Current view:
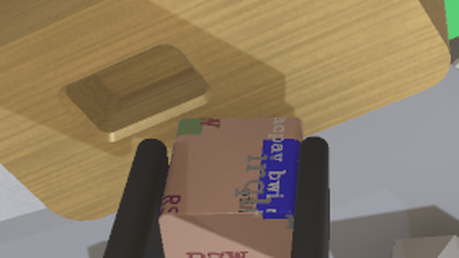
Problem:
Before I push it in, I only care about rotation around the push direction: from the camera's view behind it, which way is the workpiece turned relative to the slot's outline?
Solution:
Clockwise
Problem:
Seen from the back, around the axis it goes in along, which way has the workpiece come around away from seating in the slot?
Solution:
Clockwise
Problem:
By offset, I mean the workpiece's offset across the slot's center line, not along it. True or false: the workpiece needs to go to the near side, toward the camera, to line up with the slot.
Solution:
True
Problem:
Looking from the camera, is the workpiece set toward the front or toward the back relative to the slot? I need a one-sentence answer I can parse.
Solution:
It is set toward the back.
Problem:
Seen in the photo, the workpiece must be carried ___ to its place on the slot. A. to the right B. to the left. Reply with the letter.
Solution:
B
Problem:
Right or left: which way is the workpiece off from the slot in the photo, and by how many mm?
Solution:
Right, 20.5 mm
